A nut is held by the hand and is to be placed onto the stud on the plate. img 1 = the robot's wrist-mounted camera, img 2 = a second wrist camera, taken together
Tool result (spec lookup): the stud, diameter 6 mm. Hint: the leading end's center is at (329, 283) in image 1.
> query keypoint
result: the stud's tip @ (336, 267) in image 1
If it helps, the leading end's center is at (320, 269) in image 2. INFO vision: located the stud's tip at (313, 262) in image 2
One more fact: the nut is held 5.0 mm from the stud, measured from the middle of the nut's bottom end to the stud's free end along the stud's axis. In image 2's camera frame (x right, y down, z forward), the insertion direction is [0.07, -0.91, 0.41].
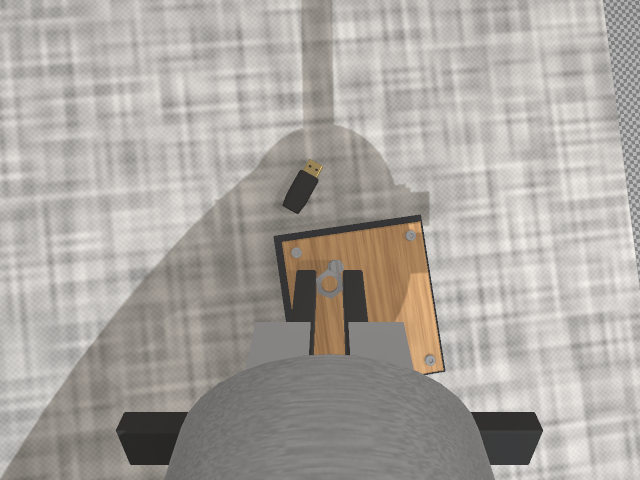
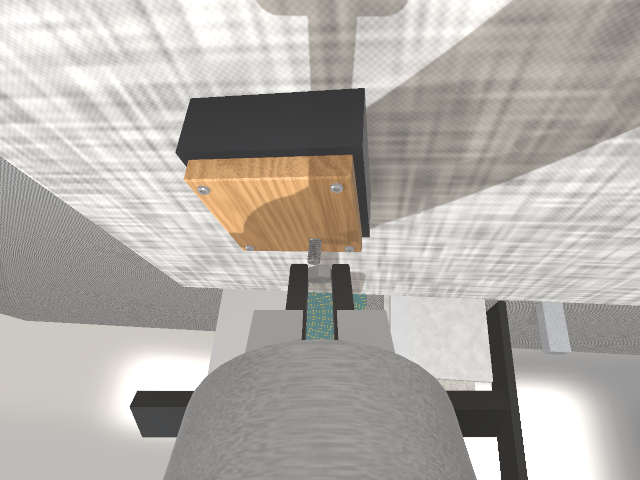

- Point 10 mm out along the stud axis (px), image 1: (339, 267)
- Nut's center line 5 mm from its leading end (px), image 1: (329, 284)
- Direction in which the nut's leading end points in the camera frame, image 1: [0.00, 0.03, 1.00]
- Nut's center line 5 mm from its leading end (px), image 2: (320, 280)
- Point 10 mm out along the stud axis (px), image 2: (311, 284)
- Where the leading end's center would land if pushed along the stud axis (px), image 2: (320, 258)
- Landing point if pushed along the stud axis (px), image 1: (328, 282)
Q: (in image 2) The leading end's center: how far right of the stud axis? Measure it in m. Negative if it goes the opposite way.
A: 0.0030
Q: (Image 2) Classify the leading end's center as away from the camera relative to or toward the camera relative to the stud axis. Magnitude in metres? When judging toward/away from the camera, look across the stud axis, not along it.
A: Toward, 0.0063 m
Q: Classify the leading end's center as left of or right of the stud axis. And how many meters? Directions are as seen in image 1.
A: Left, 0.0033 m
